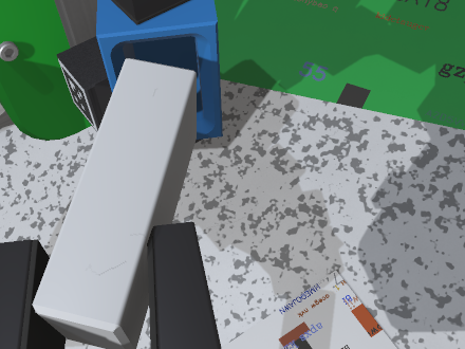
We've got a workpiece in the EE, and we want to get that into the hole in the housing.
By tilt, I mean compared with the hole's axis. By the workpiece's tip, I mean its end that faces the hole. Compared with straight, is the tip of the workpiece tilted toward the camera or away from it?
The tip is tilted 10° toward the camera.

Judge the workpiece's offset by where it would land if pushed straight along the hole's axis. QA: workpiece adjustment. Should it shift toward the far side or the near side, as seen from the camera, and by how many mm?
Far side, 1.8 mm

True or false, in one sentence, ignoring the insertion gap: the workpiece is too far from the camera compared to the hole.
False, it is not too far from the camera.

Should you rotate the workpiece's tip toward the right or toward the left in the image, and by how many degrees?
Toward the left, 18°

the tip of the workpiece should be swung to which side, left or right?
left

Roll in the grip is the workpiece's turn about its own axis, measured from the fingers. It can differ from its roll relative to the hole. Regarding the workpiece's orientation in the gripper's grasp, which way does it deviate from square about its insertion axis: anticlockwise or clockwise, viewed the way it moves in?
Clockwise

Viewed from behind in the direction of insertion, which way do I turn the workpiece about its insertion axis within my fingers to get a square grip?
Anticlockwise

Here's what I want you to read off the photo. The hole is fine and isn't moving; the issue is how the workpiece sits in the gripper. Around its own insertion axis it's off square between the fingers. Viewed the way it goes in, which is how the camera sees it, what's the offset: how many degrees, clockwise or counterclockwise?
4 degrees clockwise

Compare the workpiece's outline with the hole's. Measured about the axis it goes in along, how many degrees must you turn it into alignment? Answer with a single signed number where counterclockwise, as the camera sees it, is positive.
+5 degrees

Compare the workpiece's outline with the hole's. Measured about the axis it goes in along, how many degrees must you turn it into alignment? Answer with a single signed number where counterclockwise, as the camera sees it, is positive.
+5 degrees
